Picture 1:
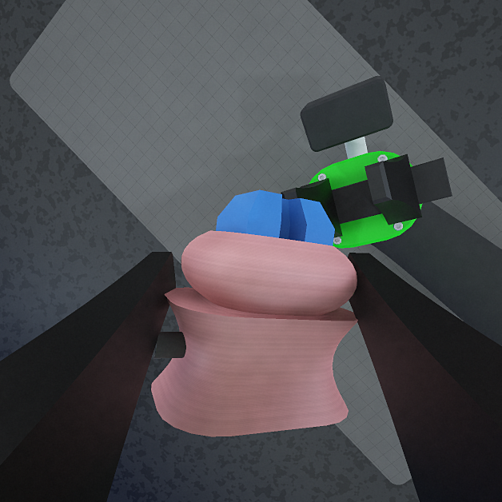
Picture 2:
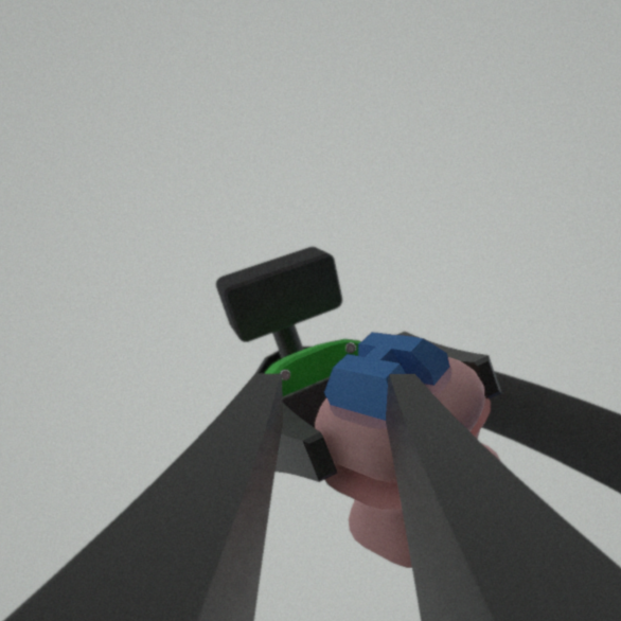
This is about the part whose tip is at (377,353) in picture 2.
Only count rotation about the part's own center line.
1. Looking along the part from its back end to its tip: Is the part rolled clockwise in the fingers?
Yes
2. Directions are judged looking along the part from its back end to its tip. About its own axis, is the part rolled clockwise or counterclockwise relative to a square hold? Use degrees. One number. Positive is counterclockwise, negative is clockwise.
-23.5
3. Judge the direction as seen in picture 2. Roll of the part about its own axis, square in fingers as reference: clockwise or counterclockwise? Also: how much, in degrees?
23.5 degrees counterclockwise
